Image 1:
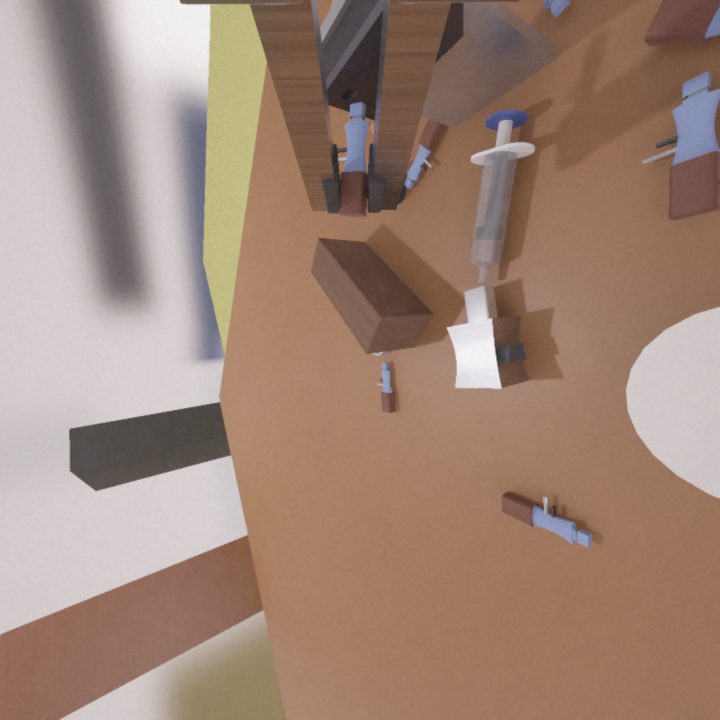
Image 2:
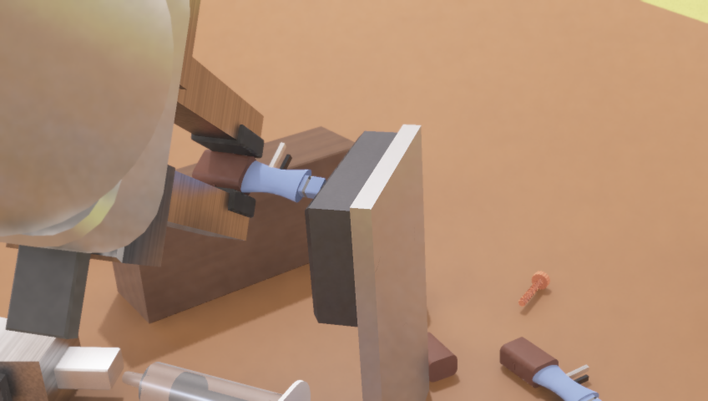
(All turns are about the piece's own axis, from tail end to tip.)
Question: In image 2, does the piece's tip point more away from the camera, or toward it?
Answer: toward

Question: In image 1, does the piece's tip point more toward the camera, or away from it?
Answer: away

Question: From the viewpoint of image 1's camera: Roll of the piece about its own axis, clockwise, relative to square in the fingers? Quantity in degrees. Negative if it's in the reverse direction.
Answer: -27
